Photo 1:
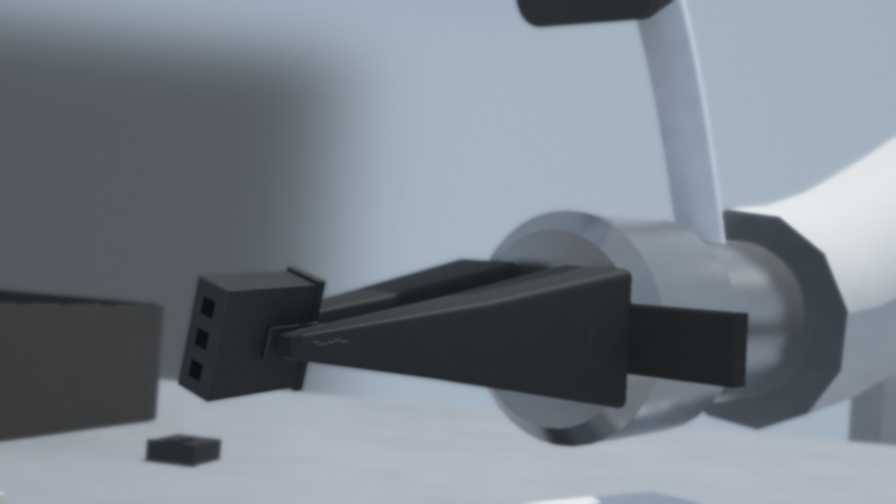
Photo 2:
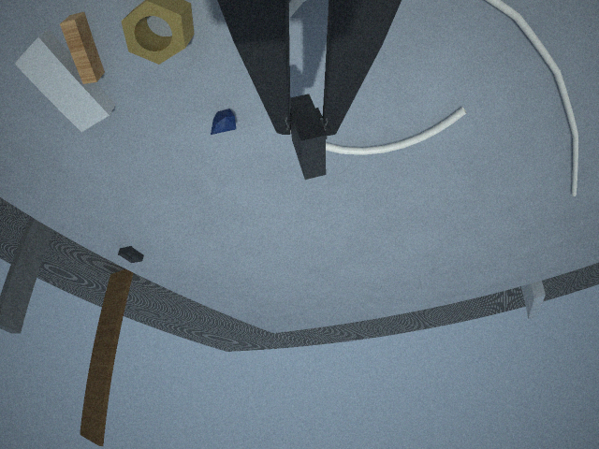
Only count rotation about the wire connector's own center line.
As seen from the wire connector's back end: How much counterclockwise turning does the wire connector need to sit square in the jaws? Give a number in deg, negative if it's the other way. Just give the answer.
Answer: -16
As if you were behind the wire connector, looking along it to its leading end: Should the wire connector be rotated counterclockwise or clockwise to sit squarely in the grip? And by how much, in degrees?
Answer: 16 degrees clockwise
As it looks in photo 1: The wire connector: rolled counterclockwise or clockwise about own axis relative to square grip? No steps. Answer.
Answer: Clockwise
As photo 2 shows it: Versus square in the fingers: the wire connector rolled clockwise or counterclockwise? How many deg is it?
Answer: 16 degrees counterclockwise
